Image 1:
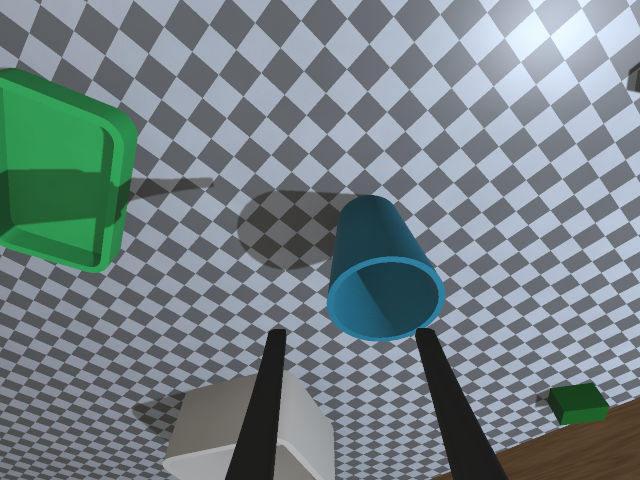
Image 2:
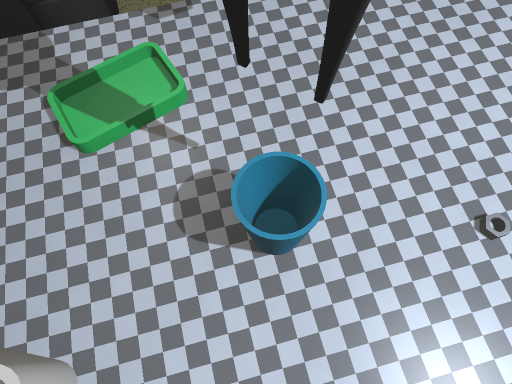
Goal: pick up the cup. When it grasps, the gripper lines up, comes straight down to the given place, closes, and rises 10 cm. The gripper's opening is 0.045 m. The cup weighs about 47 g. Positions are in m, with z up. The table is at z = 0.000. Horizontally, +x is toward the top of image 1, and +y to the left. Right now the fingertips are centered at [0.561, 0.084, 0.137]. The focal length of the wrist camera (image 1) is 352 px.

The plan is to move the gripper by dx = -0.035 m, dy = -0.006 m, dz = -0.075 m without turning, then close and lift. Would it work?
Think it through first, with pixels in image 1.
Open fingertips: [309, 271] and [386, 270]
Their height above the table: 0.062 m
Way in: clear.
The fingers overlap it by 0.020 m from their tips.
Width at the pads: 0.004 m
Once gripped, the pads press on it about 10° from head-on.
Weight: about 47 g
Center of mass: [375, 254], 0.029 m horizontally from the middle of where it's gripped
The pads can hold that.
Answer: Yes
